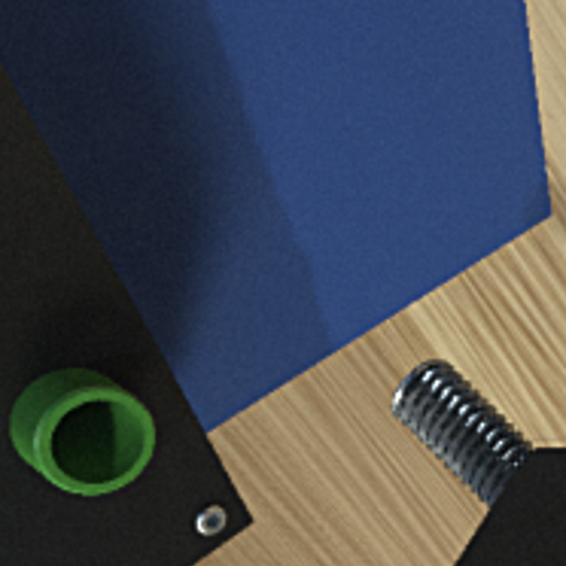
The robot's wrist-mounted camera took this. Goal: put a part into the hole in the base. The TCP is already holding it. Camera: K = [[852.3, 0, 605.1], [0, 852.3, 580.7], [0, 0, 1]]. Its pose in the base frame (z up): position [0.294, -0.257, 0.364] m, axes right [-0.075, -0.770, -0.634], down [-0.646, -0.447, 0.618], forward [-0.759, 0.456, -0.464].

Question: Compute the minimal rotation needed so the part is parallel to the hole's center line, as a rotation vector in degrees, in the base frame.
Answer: [3, 0, 22]
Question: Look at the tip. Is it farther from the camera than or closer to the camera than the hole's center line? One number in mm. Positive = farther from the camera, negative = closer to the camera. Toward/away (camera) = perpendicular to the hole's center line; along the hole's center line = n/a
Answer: 20
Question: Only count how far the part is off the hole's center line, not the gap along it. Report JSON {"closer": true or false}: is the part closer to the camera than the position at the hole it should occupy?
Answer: {"closer": false}
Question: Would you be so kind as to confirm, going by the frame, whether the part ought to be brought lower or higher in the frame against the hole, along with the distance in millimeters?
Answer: Lower, 26 mm
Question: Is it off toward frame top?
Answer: Yes
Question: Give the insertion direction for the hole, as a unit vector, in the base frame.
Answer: [0.00, 1.00, 0.00]
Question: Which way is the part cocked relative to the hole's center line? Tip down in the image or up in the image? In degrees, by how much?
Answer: up, 14°
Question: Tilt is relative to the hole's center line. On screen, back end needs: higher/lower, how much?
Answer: Higher, 14°
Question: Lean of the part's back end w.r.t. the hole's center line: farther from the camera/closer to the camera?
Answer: farther
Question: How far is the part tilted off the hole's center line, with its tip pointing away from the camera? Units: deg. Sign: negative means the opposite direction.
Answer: -18
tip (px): (419, 386)
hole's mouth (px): (99, 442)
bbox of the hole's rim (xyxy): [50, 399, 144, 484]
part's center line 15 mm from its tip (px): (499, 465)
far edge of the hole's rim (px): (138, 460)
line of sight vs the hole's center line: 33°
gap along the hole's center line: 18 mm
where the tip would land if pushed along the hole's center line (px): (333, 342)
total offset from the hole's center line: 33 mm
